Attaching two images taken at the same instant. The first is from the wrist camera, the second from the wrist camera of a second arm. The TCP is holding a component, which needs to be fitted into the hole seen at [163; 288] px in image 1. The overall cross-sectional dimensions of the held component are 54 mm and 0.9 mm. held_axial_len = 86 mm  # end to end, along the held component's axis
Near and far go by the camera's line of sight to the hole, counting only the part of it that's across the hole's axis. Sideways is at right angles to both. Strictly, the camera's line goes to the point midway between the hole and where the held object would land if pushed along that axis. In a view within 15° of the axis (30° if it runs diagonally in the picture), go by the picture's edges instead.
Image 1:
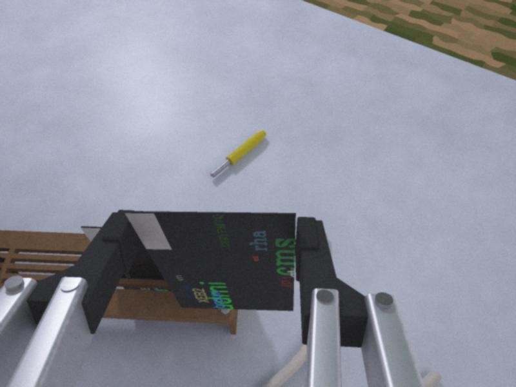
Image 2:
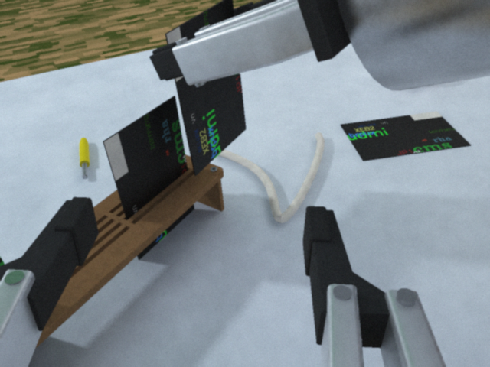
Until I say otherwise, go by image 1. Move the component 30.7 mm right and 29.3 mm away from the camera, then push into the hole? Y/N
No. That move goes the wrong way. Tilt the component's top 2° right, pivoting on its lower end. Shift the component 30.7 mm left and 29.3 mm away from the camera. Then push it straight in.
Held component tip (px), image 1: (237, 308)
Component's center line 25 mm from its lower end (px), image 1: (231, 288)
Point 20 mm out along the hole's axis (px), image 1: (155, 272)
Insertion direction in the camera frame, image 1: [0.01, 0.57, 0.82]
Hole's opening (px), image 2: (166, 195)
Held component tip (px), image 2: (221, 151)
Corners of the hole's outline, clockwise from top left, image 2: (130, 222), (193, 169), (197, 171), (134, 224)
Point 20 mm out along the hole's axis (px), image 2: (160, 168)
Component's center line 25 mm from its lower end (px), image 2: (216, 117)
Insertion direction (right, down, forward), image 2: [0.06, 0.79, 0.61]
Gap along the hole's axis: 11.5 mm
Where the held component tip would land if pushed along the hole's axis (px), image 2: (223, 166)
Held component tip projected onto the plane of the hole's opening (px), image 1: (238, 316)

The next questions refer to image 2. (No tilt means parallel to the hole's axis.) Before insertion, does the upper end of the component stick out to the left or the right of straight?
left
